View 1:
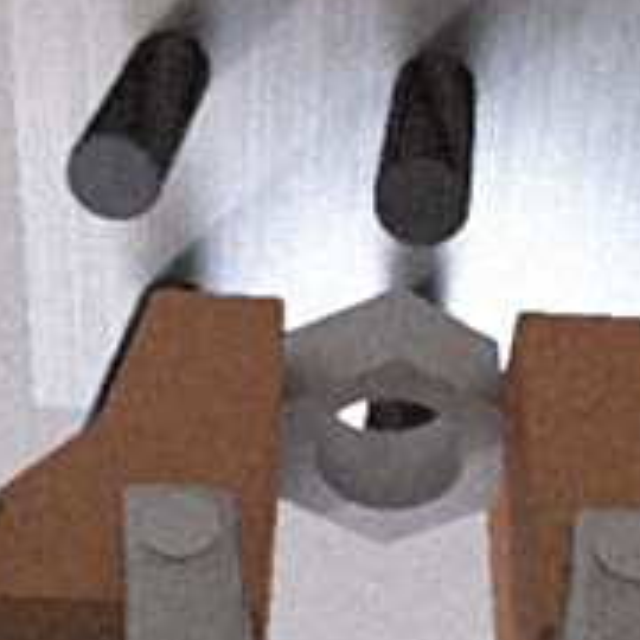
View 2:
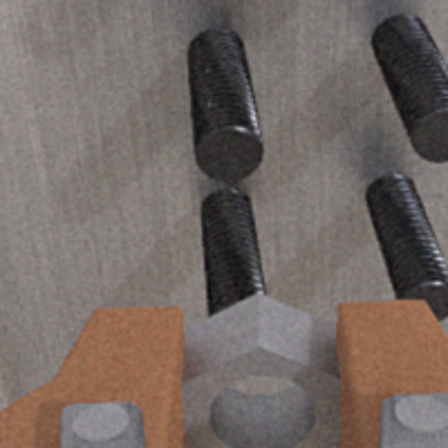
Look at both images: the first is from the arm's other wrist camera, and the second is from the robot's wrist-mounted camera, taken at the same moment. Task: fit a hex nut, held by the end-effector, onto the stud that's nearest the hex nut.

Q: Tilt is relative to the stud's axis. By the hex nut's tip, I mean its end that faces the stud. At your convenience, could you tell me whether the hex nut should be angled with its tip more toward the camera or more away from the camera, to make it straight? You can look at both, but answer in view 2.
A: Toward

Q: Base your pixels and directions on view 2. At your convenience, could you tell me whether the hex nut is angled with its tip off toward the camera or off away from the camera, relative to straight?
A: Away

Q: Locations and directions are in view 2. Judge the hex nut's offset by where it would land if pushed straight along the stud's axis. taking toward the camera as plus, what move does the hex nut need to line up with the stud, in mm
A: +3 mm

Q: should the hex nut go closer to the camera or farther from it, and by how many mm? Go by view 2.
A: closer to the camera, 3 mm

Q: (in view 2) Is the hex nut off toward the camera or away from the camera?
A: away from the camera

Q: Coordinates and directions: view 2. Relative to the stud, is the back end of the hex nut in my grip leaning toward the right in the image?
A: No
